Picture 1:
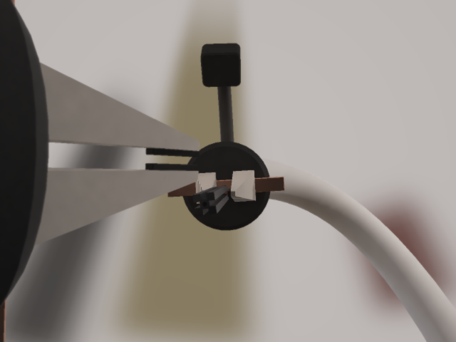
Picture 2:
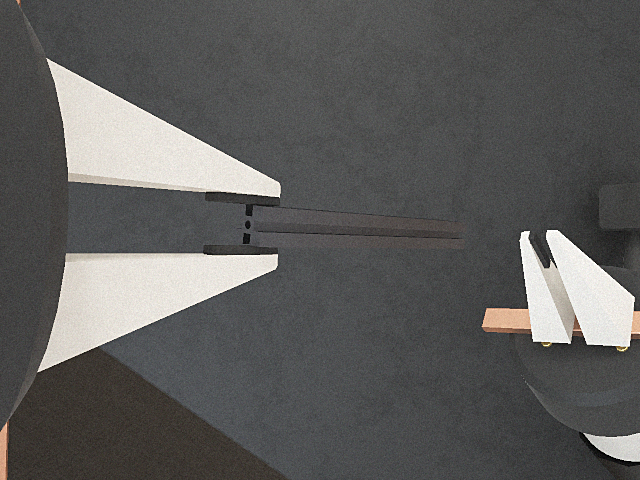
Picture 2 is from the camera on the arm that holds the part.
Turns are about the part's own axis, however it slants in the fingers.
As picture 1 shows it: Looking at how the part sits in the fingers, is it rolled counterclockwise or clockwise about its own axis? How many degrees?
4.5 degrees counterclockwise

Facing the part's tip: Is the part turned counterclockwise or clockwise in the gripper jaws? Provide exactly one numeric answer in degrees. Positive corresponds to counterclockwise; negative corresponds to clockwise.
4.5
